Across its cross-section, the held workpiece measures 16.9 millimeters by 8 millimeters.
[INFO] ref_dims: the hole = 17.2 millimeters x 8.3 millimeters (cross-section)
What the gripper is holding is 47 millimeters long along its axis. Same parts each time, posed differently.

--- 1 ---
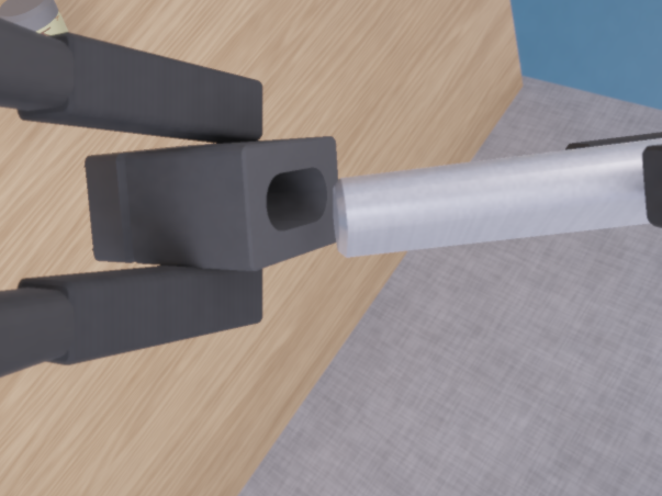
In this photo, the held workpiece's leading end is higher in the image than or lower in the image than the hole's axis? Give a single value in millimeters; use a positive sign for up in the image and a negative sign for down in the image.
-3.1
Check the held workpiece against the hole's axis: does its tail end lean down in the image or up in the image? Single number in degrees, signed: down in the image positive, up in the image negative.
-7
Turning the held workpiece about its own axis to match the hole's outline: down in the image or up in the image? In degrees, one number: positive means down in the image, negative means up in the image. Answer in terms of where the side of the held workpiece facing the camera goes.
28
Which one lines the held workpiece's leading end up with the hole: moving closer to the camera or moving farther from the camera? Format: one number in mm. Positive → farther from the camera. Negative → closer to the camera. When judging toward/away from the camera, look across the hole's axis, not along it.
-0.8
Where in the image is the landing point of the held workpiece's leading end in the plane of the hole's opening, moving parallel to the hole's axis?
(301, 219)

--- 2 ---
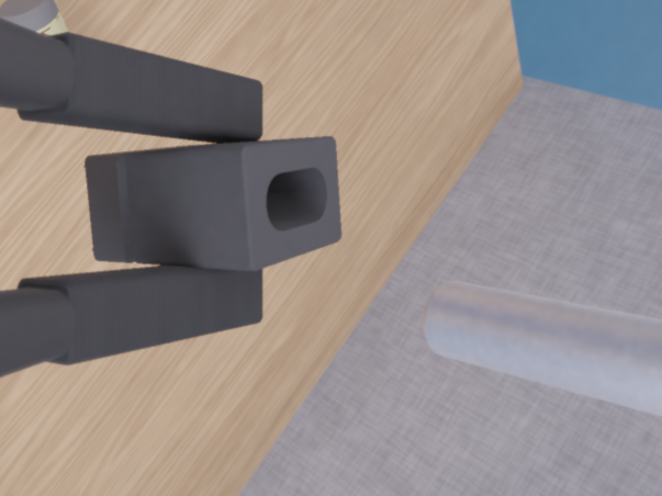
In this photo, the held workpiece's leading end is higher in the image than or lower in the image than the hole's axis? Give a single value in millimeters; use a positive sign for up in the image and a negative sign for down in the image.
-14.5
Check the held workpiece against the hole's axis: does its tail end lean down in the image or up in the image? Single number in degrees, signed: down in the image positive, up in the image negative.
6
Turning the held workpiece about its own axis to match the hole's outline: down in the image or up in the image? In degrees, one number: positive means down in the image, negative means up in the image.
17
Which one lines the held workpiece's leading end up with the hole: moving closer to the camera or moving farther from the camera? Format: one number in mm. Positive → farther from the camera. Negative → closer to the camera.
10.4
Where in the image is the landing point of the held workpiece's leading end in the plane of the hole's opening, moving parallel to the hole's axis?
(254, 300)

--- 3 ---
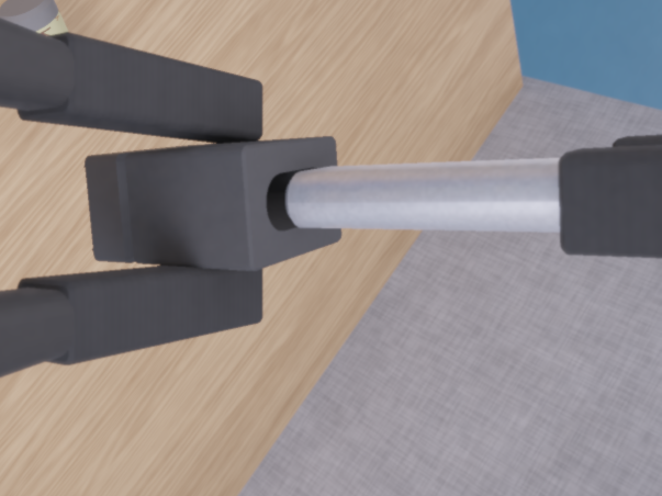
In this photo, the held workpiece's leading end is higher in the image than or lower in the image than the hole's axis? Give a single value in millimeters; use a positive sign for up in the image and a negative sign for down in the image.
0.3
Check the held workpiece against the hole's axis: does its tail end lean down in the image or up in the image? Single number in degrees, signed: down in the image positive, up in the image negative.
0
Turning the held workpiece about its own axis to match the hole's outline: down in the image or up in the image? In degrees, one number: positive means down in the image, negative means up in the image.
0
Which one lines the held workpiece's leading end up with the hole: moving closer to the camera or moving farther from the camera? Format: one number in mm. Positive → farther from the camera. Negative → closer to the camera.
-2.1
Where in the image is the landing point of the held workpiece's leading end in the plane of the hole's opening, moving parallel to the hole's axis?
(305, 196)

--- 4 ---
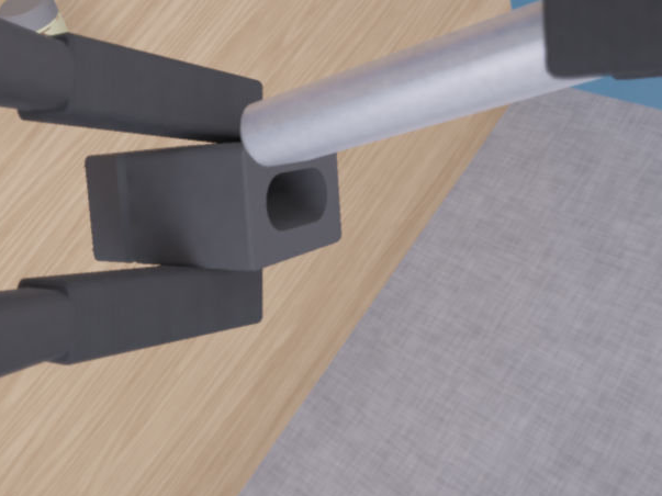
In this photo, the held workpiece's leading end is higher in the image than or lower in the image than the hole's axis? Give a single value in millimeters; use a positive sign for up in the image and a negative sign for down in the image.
8.8
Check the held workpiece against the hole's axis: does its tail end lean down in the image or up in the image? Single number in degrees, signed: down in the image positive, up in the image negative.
-11
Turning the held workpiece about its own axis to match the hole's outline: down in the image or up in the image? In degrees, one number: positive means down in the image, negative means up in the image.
0
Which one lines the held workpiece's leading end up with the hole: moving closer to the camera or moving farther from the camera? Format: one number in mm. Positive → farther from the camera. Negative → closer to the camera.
12.5
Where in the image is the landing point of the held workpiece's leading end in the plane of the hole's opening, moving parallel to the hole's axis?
(247, 136)

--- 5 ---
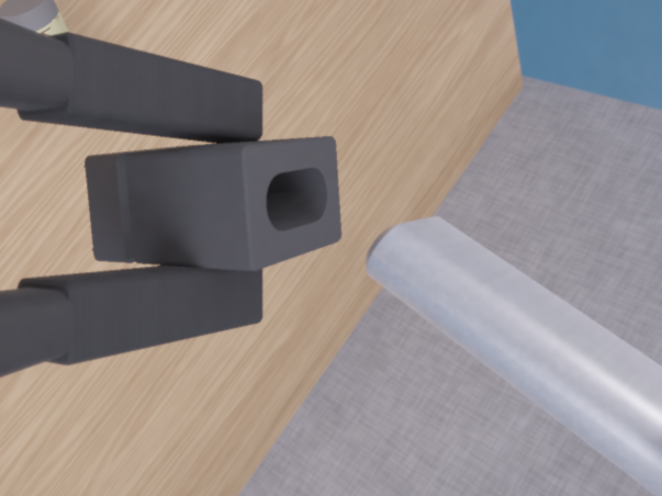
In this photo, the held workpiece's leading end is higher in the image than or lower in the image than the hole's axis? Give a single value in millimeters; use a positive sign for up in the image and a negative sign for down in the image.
-5.7
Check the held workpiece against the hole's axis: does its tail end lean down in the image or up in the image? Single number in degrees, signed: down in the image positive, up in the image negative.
33
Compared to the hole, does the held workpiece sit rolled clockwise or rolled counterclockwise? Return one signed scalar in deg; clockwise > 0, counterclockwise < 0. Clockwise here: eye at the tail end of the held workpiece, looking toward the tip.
2
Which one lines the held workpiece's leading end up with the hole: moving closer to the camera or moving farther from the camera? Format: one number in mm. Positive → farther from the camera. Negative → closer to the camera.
3.0
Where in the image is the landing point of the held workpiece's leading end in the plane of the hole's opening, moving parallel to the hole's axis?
(287, 237)

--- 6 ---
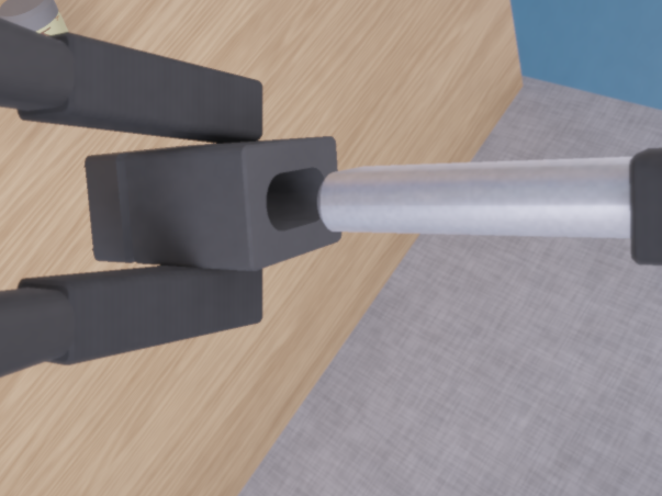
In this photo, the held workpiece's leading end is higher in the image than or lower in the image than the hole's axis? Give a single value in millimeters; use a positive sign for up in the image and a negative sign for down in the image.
0.0
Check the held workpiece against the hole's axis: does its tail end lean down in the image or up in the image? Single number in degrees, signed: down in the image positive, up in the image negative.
0
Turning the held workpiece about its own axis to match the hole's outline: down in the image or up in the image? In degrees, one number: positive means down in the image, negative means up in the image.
0
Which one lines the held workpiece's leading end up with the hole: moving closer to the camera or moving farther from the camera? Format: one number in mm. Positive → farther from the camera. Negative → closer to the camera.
0.0
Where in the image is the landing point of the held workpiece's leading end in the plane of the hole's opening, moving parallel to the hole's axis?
(298, 198)

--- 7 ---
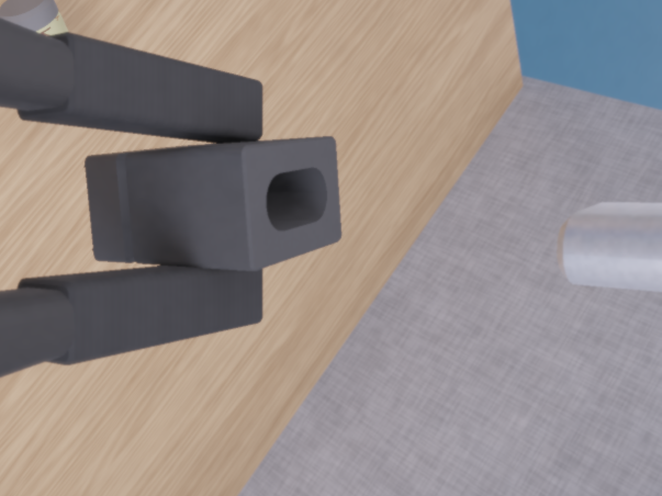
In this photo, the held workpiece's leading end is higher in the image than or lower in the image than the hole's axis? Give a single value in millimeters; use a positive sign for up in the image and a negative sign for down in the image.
-5.2
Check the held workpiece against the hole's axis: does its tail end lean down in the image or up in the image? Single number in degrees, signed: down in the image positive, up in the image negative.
1
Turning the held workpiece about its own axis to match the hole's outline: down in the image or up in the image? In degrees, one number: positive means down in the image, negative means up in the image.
0
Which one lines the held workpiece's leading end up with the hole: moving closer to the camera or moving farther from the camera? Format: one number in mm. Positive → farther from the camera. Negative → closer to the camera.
-0.7
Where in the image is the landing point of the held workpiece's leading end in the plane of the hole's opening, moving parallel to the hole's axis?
(300, 233)

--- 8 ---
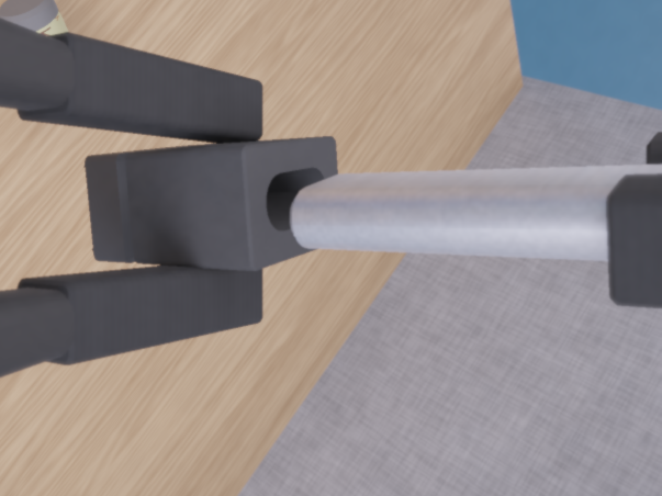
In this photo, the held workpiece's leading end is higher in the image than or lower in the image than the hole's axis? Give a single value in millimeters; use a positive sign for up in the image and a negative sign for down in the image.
-1.6
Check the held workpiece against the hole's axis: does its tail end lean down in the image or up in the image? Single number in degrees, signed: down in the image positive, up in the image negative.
0
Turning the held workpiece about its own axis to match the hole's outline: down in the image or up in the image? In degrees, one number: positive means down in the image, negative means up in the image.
-6
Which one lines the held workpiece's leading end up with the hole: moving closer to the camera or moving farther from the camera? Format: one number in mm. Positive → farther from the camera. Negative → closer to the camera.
4.9
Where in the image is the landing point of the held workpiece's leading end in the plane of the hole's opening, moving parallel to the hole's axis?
(280, 209)
